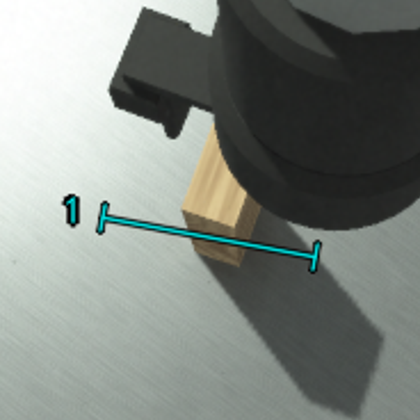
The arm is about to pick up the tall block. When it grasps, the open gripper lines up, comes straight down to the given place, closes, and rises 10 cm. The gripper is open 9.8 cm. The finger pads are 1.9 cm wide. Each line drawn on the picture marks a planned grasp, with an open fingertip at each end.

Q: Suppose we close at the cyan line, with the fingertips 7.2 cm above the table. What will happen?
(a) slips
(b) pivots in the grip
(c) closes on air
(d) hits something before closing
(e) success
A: e
